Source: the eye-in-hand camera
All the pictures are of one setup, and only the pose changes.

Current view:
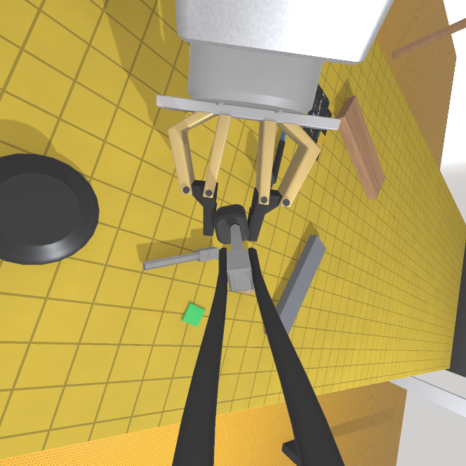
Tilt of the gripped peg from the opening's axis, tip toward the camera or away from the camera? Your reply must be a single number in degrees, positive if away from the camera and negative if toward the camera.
5
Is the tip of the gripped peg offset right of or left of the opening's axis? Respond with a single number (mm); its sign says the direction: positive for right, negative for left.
0.0
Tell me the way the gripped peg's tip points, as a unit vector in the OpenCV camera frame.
[0.02, -0.31, 0.95]

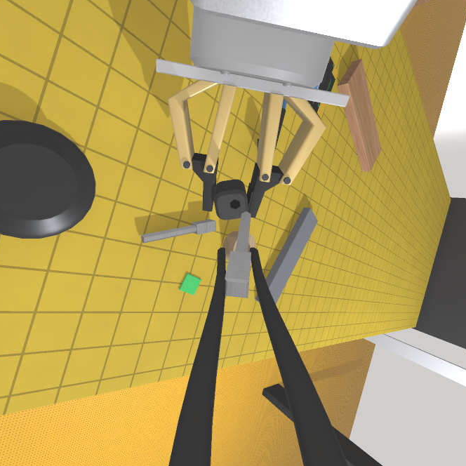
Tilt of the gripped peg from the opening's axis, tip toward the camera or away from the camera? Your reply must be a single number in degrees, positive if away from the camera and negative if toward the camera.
4
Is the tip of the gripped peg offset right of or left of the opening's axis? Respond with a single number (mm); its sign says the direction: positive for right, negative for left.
6.4
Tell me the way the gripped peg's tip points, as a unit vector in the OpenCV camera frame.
[0.14, -0.49, 0.86]

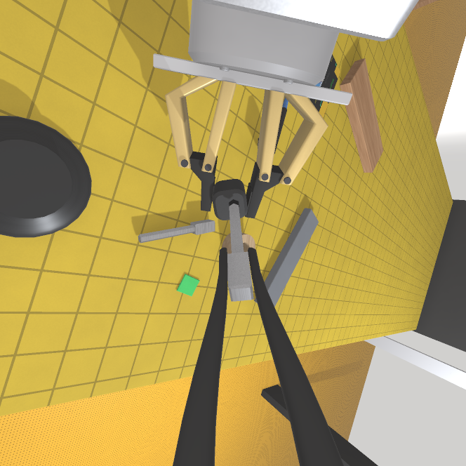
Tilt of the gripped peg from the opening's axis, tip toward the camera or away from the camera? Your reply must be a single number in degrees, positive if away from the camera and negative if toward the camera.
-5
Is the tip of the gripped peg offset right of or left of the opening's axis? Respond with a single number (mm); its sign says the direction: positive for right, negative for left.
0.0
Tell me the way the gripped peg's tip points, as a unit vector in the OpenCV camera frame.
[0.00, -0.60, 0.80]

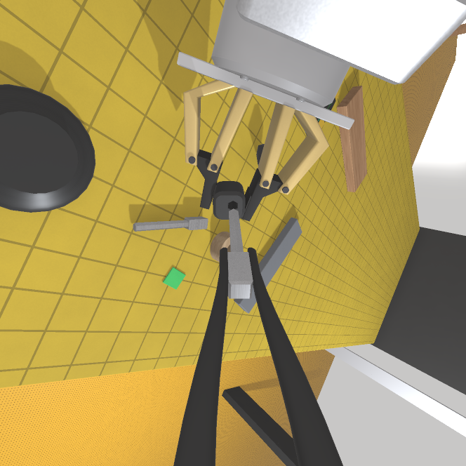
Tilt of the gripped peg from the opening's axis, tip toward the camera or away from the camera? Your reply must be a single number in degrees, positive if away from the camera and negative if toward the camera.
0
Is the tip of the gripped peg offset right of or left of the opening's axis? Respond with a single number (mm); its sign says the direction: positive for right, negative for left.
0.0
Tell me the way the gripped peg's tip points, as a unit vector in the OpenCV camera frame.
[0.00, -0.52, 0.85]

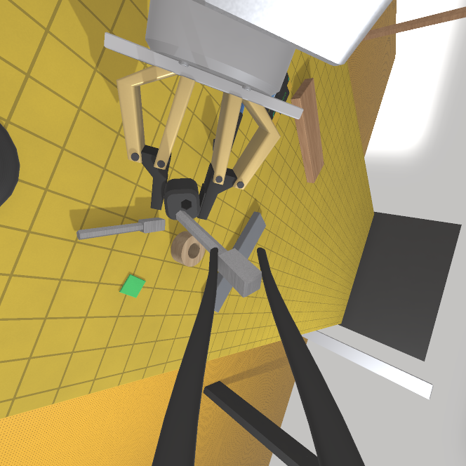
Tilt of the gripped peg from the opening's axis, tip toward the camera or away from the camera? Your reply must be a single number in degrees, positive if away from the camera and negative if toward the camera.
-1
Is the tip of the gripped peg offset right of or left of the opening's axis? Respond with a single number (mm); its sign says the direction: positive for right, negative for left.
-3.9
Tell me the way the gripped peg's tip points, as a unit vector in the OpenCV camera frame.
[-0.57, -0.49, 0.66]

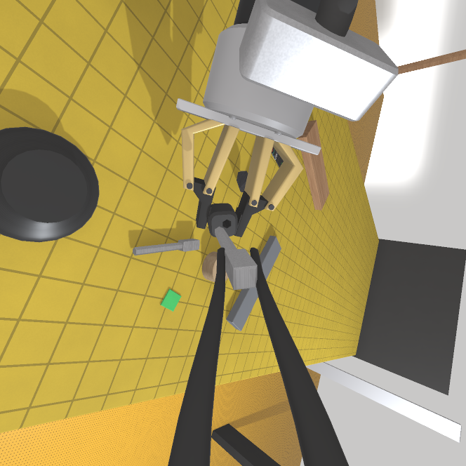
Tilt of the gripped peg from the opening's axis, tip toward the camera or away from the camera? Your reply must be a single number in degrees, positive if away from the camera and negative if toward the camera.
8
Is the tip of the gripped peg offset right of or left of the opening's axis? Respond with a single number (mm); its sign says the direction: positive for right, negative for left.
-7.1
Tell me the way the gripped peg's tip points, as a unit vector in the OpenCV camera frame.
[-0.16, -0.27, 0.95]

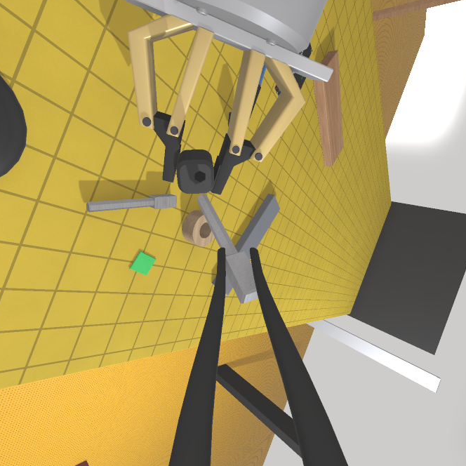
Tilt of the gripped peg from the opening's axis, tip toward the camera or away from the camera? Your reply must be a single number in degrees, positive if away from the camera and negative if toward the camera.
-13
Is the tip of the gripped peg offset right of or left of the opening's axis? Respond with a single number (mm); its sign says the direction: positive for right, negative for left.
0.4
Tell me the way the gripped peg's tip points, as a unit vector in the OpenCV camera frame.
[-0.37, -0.70, 0.61]

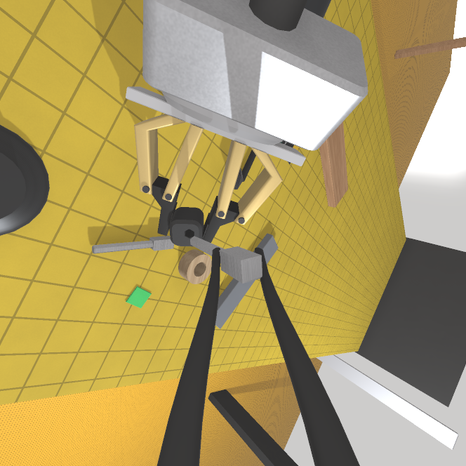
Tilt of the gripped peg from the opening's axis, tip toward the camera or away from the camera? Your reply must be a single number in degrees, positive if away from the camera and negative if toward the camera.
28
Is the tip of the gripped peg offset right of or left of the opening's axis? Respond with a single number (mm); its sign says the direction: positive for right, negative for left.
4.5
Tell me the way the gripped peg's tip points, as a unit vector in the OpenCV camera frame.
[-0.44, -0.13, 0.89]
